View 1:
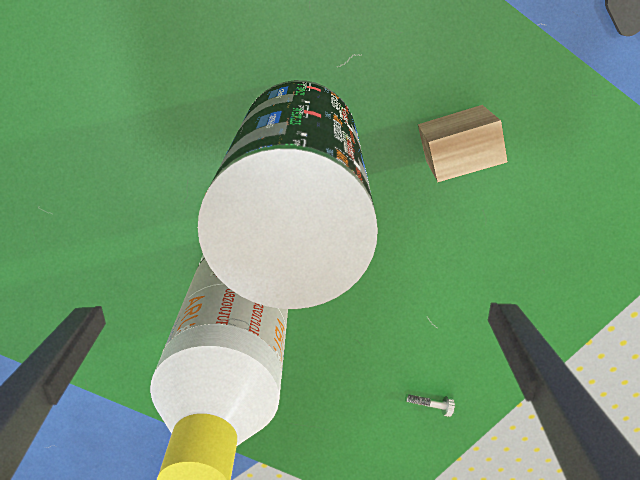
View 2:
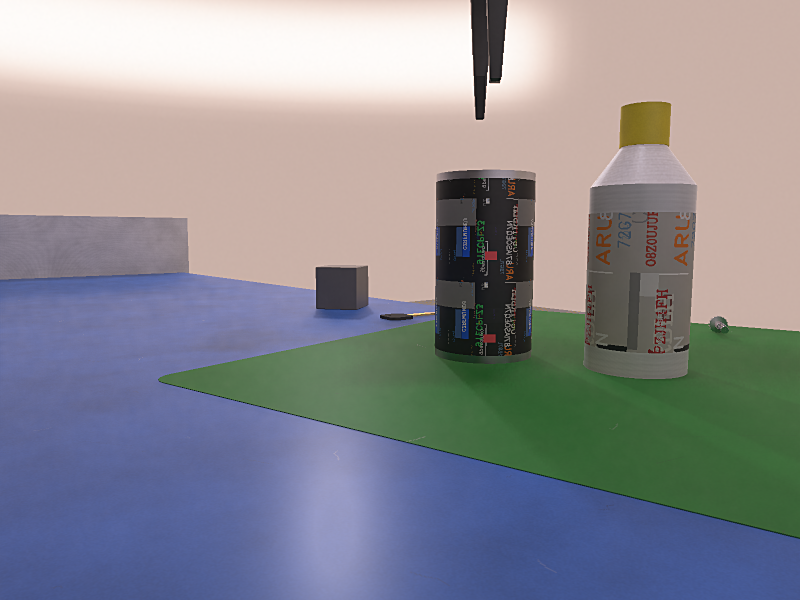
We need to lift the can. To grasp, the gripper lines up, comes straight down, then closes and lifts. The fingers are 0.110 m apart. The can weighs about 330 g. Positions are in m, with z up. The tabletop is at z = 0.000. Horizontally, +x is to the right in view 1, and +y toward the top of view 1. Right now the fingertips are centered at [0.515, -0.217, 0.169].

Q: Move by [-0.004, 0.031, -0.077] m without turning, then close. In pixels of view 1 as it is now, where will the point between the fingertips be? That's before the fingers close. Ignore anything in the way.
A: [292, 130]

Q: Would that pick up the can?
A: No
